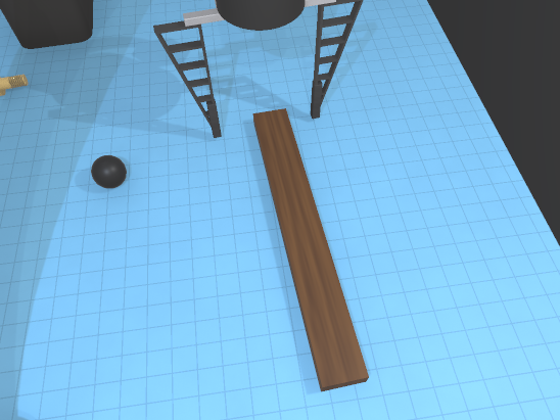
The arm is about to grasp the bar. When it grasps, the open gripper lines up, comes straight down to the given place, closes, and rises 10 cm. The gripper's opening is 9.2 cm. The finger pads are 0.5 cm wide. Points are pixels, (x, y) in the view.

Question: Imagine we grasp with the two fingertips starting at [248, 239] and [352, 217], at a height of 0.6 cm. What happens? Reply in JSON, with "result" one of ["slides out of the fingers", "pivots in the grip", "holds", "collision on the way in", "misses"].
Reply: {"result": "holds"}
